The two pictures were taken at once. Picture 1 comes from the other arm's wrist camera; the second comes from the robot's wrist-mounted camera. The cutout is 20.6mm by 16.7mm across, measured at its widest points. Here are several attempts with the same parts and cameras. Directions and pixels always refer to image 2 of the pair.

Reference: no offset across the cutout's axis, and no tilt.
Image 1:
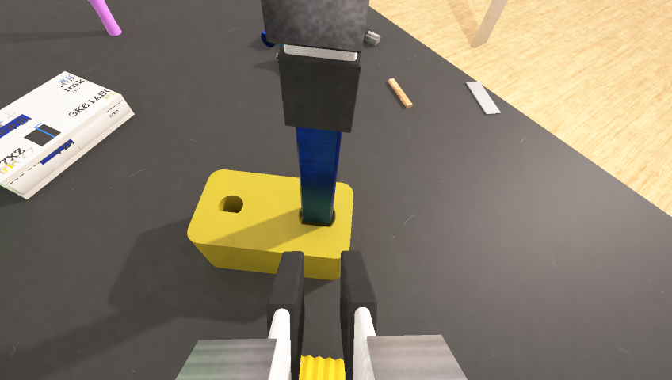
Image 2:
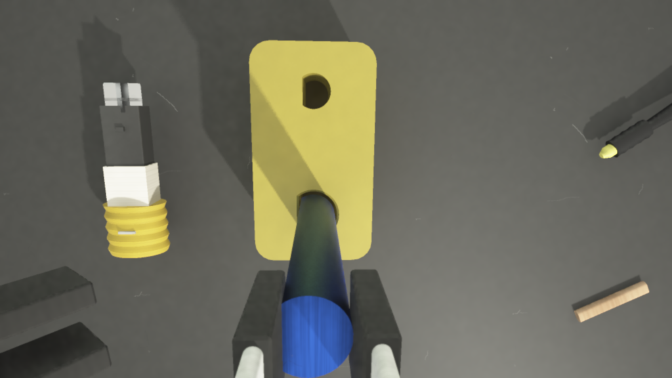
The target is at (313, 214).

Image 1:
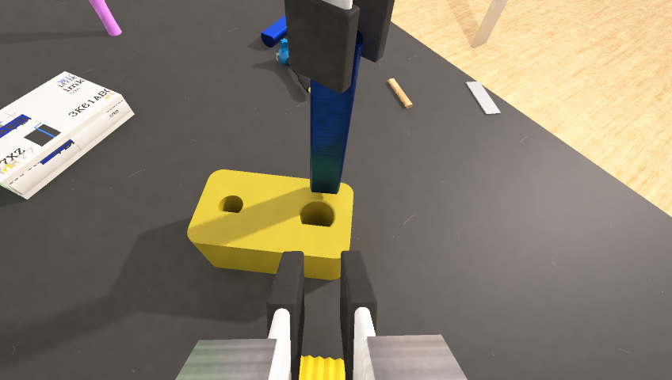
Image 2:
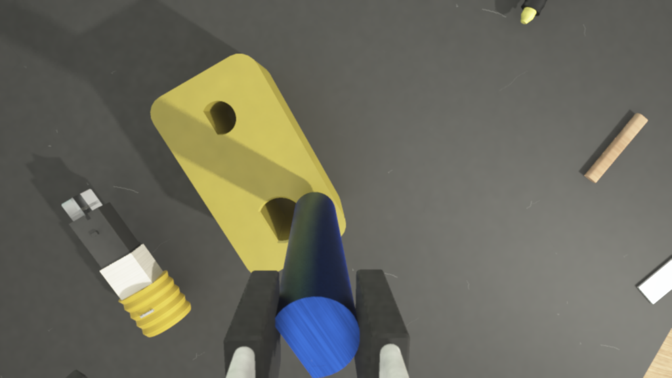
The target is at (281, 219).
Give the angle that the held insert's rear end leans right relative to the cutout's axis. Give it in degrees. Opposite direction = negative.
0
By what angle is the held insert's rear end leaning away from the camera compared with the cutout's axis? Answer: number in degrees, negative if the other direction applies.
1
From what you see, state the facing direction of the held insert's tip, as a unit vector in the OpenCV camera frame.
[-0.05, -0.21, 0.98]

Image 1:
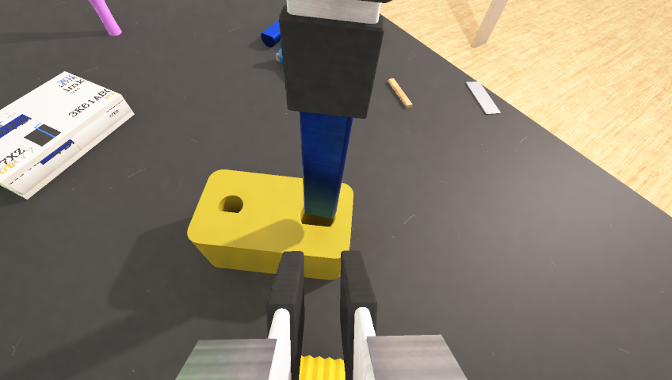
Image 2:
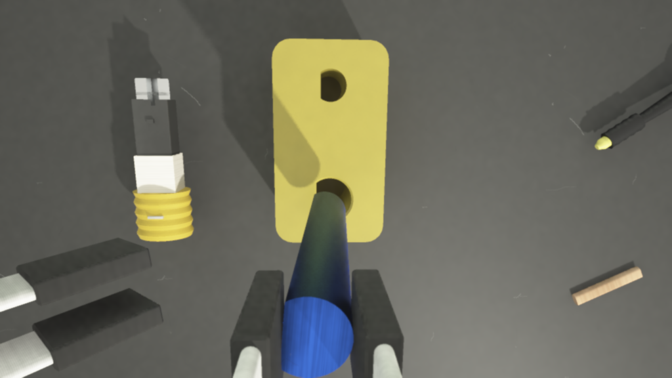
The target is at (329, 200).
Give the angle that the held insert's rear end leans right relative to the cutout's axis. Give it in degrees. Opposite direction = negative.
-3
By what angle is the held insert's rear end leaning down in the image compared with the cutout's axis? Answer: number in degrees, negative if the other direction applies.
1
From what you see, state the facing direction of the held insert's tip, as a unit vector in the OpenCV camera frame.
[0.01, -0.22, 0.98]

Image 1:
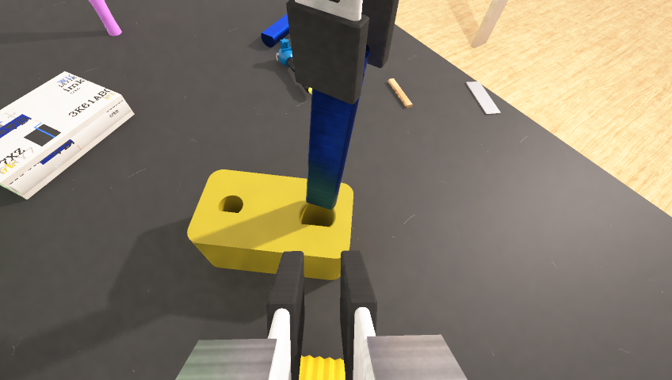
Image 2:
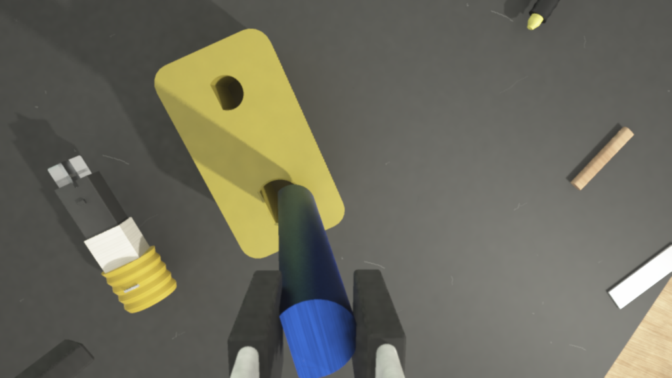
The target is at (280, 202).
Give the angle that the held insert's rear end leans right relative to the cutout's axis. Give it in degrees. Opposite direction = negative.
3
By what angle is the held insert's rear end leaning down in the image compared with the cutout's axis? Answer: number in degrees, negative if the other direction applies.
2
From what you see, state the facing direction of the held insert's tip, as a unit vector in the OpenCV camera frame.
[-0.15, -0.25, 0.96]

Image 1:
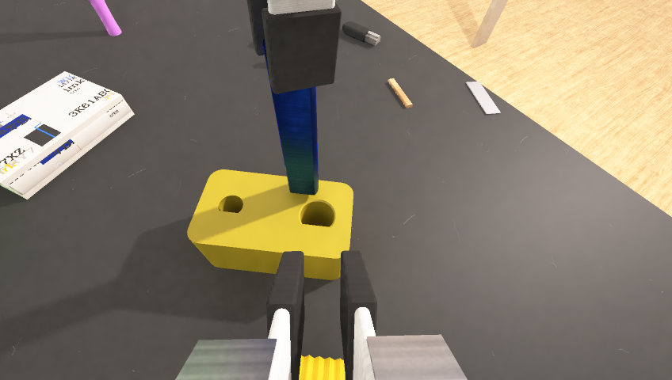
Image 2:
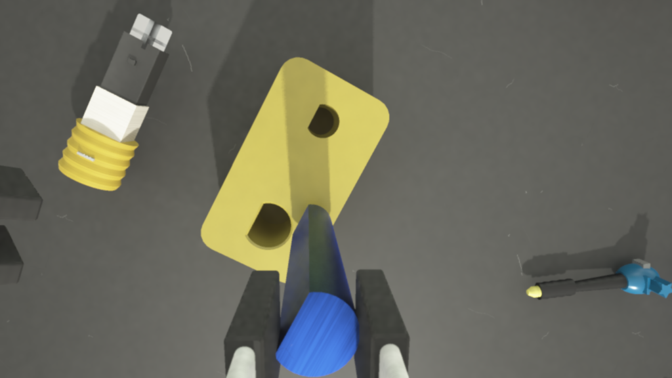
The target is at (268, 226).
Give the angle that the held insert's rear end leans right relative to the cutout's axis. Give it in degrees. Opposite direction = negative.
0
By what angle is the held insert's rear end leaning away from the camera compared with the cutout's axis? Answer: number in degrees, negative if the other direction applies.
-2
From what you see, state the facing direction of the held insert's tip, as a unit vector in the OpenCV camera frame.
[-0.07, -0.15, 0.99]

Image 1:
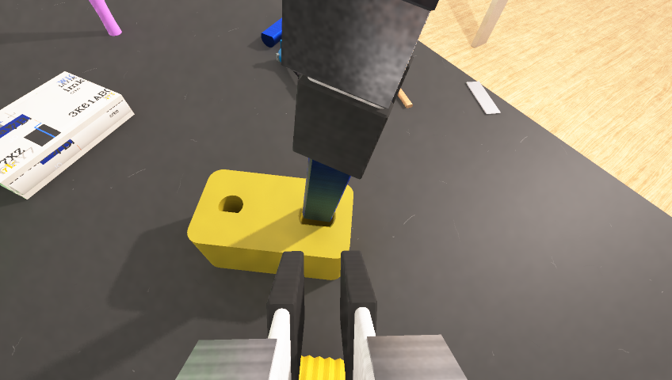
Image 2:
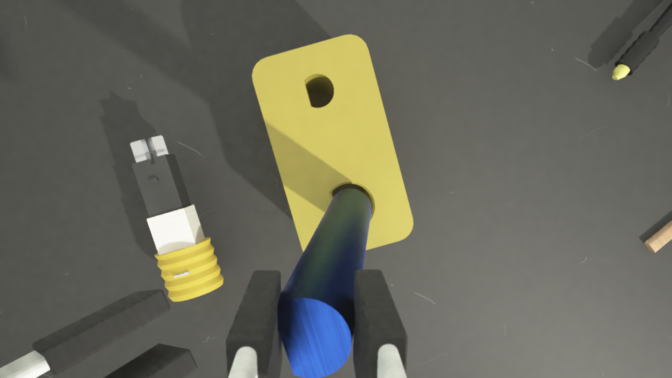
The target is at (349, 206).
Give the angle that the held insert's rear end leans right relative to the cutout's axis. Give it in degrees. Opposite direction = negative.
-8
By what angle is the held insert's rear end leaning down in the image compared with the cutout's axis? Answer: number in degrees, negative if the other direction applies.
8
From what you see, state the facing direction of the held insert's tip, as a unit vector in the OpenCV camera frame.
[0.13, -0.23, 0.96]
